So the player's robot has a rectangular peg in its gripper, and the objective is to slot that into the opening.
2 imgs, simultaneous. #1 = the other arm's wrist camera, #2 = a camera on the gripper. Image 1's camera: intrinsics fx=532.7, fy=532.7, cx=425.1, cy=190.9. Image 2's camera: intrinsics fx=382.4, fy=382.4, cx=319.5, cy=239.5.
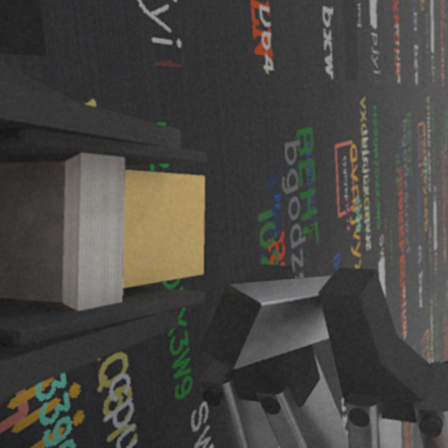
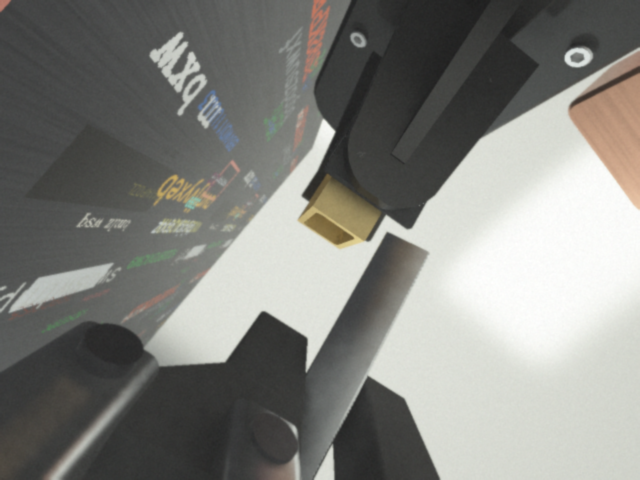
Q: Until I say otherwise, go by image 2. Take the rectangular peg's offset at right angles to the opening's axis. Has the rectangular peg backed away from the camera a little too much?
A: No
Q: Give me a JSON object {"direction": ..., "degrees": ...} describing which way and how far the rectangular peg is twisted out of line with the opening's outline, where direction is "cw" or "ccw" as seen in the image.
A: {"direction": "ccw", "degrees": 23}
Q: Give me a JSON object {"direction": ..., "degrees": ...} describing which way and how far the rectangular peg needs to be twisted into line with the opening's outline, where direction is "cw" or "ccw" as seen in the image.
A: {"direction": "cw", "degrees": 23}
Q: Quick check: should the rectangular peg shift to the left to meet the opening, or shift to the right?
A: It should shift to the left.
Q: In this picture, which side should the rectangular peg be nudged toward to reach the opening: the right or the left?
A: It should be nudged toward the left.
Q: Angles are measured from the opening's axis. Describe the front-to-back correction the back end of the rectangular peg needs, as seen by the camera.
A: Leaning away from the camera
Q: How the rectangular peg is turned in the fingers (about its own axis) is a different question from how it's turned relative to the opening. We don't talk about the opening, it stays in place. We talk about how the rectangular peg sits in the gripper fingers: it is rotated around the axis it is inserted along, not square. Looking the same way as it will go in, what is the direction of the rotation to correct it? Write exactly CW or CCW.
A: CW
